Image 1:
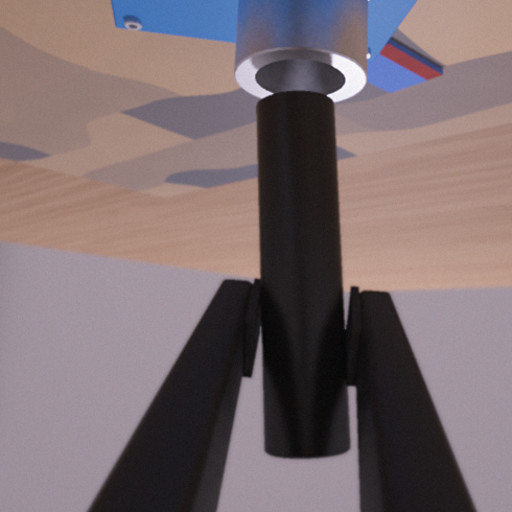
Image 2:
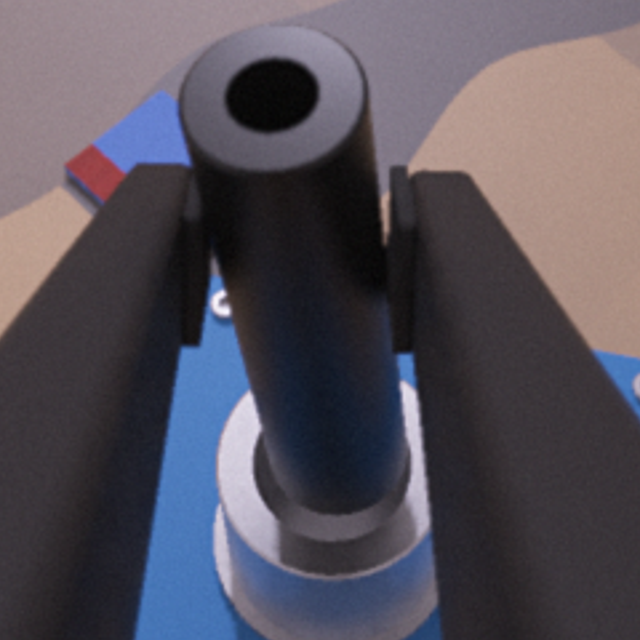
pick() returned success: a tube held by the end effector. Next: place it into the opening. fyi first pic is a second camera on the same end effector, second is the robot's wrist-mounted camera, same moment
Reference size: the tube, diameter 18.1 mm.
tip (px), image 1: (295, 106)
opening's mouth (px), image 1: (300, 80)
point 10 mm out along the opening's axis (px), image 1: (298, 120)
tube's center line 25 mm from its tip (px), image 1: (299, 211)
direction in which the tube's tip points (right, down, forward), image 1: [-0.03, -0.98, 0.19]
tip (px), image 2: (338, 447)
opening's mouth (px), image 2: (331, 461)
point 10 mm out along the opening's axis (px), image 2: (330, 429)
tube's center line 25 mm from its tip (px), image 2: (320, 355)
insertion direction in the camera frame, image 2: [0.04, 0.65, 0.76]
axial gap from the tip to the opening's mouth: 7 mm
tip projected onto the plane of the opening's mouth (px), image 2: (338, 470)
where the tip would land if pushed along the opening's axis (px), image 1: (296, 77)
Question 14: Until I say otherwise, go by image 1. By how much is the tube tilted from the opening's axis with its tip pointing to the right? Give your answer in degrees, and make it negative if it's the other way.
-4
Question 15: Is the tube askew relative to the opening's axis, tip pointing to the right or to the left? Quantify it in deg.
left, 4 degrees
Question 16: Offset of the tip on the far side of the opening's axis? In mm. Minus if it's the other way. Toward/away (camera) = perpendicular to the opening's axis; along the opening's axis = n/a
-1
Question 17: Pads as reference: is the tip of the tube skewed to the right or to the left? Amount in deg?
left, 7 degrees
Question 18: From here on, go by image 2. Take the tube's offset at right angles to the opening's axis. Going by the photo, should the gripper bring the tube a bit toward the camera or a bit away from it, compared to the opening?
A bit away from the camera, 1 mm.
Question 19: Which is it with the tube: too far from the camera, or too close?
Too close to the camera, 1 mm.
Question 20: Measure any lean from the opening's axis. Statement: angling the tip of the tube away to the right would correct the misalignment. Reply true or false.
false
